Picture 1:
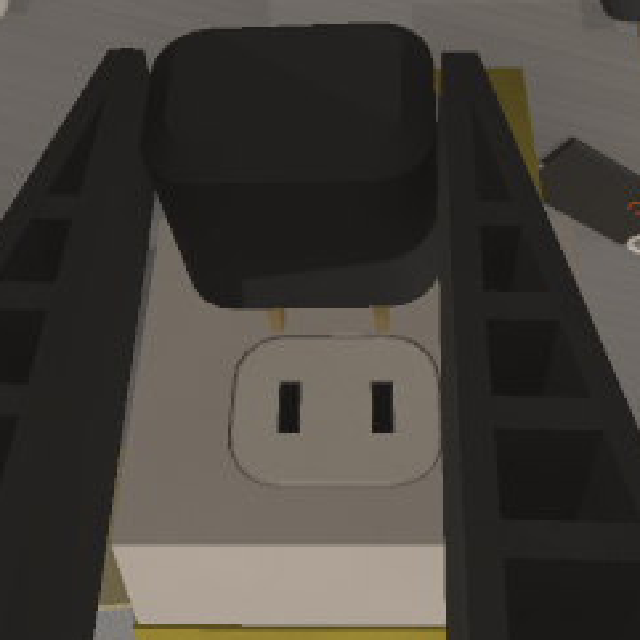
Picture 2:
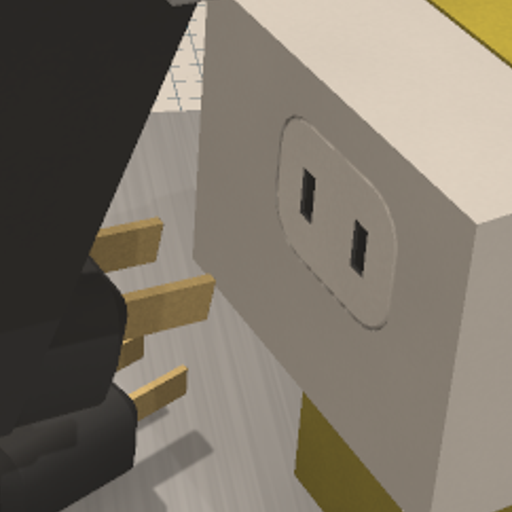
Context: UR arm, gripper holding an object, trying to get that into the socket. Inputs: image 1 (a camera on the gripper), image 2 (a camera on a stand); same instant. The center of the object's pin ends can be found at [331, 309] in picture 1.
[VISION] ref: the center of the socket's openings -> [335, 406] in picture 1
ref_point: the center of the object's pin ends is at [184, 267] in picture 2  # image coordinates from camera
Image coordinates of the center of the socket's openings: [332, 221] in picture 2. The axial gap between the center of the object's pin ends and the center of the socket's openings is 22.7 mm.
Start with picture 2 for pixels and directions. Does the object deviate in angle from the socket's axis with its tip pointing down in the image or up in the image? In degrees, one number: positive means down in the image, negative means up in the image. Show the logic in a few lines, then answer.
Tip at [184, 267]
10 mm back along its center line: [118, 282]
If it were straight, that would be at [115, 288]
The difference has a component of 4.8 px up in the image
At about 7.96 px/mm, that's 4.8 / 7.96 = 0.6 mm
Its tail end leans asin(0.6 / 10) = 3° that way, so its tip points down in the image
Answer: 3
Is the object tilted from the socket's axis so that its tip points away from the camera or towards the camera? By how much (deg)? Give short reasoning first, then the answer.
If it were straight, the object would be seen about 67° from end-on
It's seen about 59° from end-on
Its tail end leans 67 - 59 = 8° towards the camera, so its tip points away from the camera
Answer: away, 8°
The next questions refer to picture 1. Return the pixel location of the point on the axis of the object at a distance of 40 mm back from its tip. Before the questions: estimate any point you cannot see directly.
[292, 120]
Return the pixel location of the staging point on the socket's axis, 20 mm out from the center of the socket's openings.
[331, 322]
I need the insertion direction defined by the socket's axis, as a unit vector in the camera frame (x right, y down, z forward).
[0.03, 0.73, 0.68]
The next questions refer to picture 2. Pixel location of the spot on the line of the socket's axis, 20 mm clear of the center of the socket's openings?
[202, 261]
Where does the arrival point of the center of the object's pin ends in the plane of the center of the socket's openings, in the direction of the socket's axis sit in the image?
[332, 221]
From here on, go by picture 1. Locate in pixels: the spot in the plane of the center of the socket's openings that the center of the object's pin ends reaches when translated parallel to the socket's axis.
[336, 406]
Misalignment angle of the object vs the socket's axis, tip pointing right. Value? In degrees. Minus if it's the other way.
4
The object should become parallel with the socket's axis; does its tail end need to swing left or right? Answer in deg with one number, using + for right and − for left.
4
